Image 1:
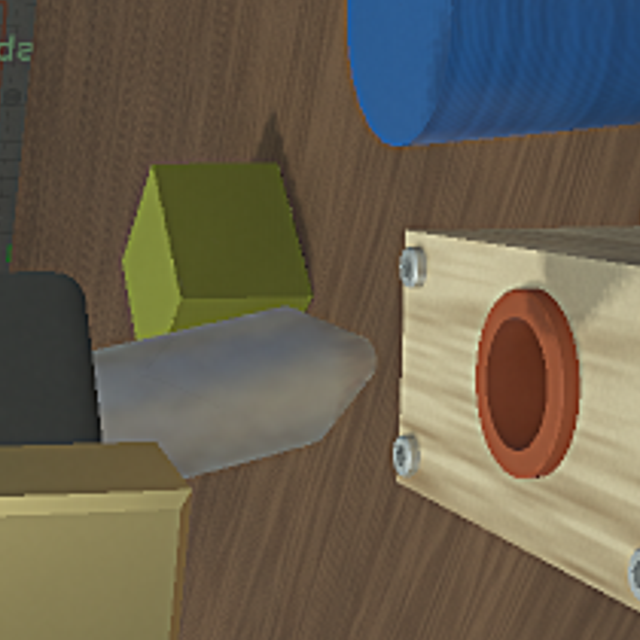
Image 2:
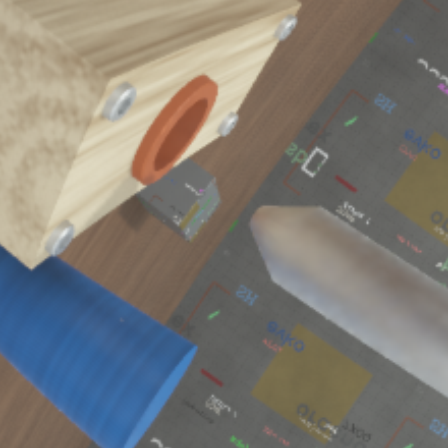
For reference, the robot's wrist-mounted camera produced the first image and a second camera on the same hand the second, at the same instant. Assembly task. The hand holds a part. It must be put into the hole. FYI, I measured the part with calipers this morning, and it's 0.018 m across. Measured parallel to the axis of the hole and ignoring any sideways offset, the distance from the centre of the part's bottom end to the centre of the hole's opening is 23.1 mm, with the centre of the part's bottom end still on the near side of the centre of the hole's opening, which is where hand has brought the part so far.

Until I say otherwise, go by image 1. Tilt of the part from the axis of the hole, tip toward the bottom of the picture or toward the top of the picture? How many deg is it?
11° up
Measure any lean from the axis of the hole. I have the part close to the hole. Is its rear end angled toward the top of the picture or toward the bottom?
Bottom
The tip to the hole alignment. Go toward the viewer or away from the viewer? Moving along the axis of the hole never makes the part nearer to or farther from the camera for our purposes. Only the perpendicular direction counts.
Away
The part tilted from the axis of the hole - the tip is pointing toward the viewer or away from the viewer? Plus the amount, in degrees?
10° away
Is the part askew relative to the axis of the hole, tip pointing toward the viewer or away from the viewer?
Away
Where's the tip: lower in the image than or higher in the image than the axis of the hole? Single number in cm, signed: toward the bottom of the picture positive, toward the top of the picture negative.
-0.45
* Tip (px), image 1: (365, 356)
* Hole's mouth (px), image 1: (515, 383)
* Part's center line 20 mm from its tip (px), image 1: (235, 391)
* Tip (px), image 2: (257, 217)
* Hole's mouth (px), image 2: (180, 134)
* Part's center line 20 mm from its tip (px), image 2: (334, 269)
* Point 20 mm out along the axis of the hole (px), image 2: (256, 191)
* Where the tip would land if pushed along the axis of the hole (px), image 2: (171, 152)
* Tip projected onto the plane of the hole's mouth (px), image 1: (518, 350)
